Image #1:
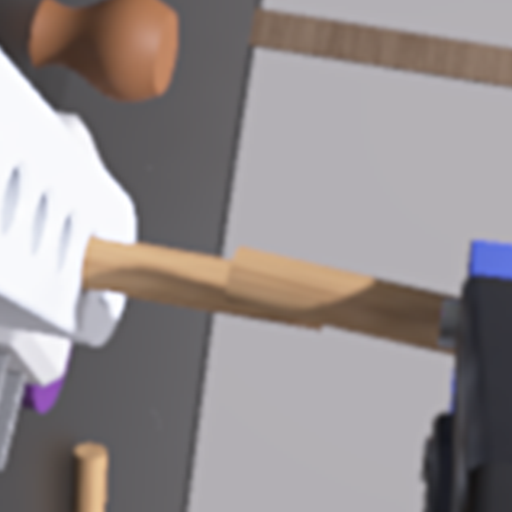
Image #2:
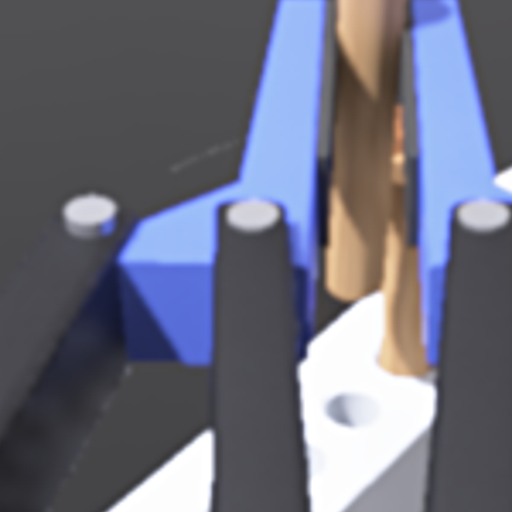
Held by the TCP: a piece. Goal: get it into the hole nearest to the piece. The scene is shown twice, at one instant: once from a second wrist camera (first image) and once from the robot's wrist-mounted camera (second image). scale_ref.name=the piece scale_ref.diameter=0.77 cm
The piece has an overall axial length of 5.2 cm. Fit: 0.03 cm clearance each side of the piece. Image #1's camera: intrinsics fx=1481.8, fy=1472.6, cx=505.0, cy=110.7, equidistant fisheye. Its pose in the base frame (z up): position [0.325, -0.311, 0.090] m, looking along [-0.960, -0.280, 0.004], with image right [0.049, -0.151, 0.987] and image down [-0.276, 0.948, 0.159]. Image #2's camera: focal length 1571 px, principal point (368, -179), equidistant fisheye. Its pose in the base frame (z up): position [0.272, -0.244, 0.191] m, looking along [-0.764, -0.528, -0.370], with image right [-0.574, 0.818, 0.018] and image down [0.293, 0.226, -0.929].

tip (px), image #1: (234, 274)
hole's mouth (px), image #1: (67, 244)
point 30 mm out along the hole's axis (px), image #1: (288, 284)
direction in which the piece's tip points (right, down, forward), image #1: [-0.98, -0.21, 0.06]
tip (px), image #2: (355, 281)
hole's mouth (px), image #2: (353, 405)
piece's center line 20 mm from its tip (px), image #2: (362, 165)
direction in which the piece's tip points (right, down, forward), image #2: [-0.05, 0.90, 0.44]
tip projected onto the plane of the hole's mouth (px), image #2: (353, 405)
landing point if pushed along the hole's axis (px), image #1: (67, 244)

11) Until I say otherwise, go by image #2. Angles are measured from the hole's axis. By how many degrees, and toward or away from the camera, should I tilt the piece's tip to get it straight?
4.5 degrees, toward the camera.

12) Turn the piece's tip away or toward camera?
toward

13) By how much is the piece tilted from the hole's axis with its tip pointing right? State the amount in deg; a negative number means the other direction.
-1.7

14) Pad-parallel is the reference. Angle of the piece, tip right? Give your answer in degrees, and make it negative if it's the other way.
-2.7

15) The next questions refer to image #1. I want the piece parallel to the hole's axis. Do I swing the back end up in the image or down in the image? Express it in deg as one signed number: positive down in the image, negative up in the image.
-3.5
